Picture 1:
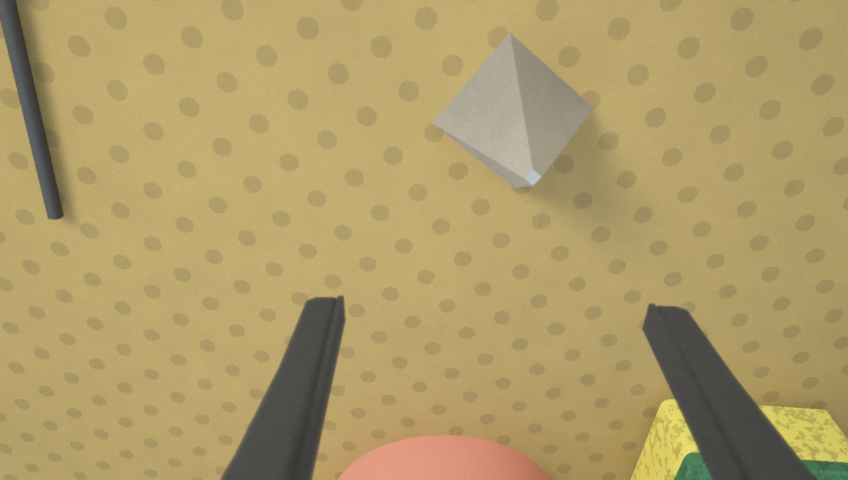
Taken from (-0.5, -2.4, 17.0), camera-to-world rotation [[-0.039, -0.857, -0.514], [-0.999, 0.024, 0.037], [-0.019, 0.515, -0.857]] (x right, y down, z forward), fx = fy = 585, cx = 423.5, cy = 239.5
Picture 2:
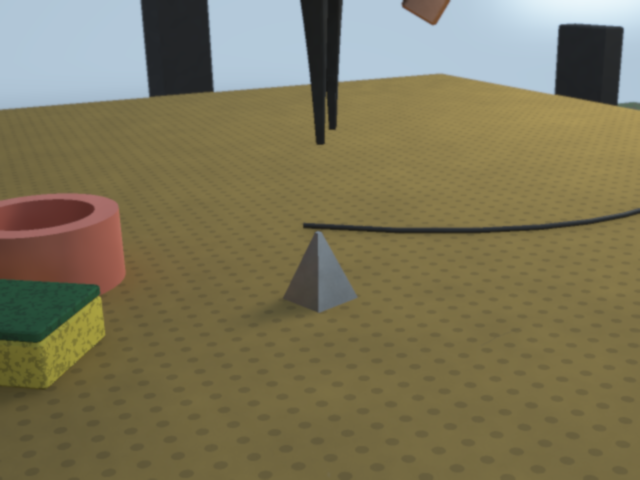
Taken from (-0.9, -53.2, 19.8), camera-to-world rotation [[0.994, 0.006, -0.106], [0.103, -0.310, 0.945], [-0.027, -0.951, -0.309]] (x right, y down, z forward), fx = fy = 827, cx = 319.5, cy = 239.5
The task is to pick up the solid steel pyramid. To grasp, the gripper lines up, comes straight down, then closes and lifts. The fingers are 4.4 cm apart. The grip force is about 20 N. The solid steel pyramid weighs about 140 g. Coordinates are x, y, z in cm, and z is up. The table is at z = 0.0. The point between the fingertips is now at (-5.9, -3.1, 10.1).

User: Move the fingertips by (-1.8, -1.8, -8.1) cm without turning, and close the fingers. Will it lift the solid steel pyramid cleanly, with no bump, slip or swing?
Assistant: No

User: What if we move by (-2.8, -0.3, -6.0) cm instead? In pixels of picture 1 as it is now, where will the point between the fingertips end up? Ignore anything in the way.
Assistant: (483, 252)

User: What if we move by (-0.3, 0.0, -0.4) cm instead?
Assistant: (492, 314)

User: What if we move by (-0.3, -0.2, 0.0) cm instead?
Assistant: (509, 327)

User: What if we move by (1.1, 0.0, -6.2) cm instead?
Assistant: (472, 106)

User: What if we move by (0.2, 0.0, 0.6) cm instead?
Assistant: (498, 328)

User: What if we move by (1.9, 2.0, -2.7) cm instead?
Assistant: (366, 129)

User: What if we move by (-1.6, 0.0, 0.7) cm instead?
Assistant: (496, 424)
